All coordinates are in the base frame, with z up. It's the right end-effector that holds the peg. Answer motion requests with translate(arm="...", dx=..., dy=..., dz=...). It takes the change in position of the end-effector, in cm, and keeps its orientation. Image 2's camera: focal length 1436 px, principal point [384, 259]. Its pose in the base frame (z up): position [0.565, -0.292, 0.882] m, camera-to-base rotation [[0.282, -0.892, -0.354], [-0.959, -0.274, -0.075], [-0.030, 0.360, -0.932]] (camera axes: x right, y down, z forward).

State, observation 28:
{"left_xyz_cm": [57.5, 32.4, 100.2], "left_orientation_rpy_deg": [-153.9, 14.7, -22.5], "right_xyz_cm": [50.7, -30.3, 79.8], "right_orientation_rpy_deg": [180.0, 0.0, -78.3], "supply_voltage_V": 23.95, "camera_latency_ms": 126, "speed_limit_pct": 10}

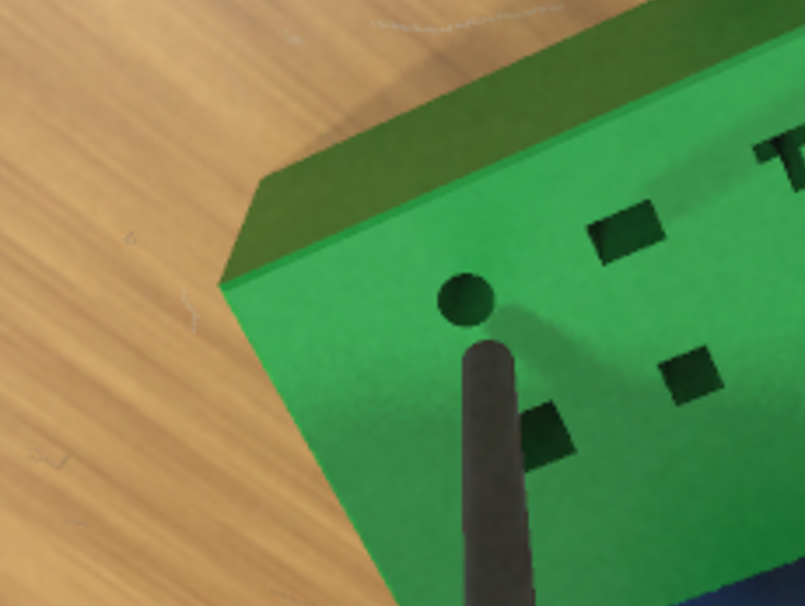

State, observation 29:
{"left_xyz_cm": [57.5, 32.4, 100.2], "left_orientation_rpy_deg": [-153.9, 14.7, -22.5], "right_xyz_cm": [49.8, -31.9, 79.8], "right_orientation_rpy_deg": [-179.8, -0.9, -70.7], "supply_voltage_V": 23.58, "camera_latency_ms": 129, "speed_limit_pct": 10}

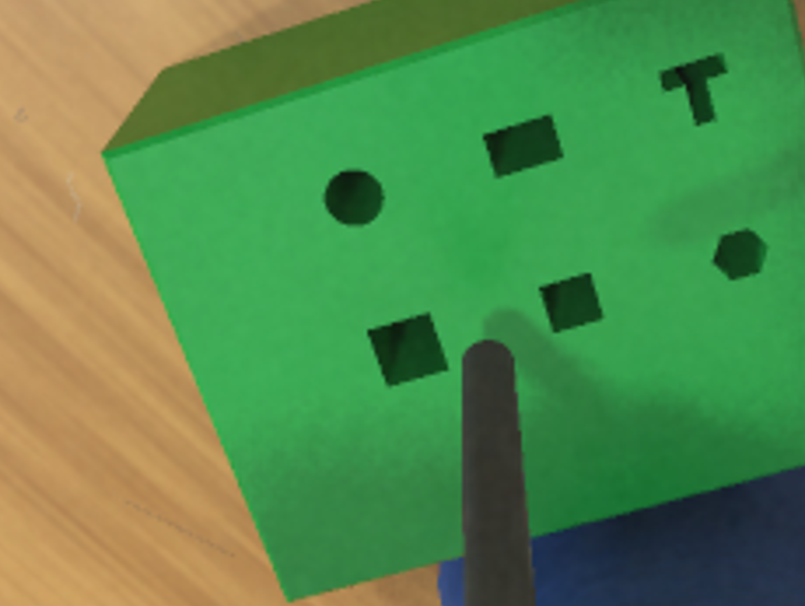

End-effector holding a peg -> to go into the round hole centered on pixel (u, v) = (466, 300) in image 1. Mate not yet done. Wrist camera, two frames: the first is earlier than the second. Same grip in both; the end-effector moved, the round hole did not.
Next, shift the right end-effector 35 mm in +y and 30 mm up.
translate(arm="right", dx=0.0, dy=3.5, dz=3.0)
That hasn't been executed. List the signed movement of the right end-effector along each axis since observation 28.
[-0.9, -1.6, 0.0]
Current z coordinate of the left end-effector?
100.2
